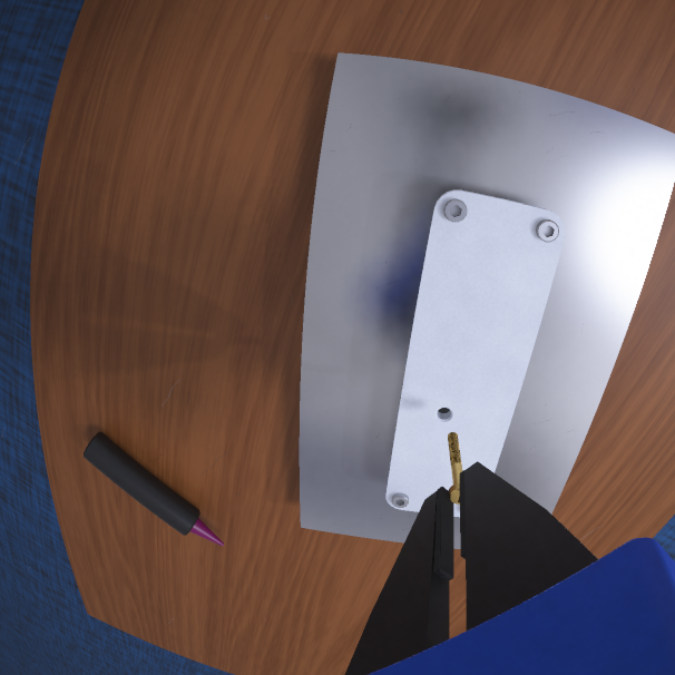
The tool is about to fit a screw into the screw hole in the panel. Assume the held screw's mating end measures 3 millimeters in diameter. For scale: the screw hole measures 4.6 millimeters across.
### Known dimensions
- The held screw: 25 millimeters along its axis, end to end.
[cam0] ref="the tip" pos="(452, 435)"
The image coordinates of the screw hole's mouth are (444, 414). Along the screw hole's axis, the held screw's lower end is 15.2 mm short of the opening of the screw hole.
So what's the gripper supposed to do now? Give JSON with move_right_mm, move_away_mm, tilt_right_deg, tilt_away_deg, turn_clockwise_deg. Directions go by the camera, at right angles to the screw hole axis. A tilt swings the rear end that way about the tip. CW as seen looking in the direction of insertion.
{"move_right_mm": -2.3, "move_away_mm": 2.2, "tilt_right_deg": -3, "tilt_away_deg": -4, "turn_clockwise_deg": 0}
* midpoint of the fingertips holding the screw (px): (456, 483)
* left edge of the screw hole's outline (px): (436, 414)
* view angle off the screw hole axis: 32°
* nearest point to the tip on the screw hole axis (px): (444, 442)
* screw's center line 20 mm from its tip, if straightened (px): (455, 480)
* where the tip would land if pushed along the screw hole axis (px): (450, 408)
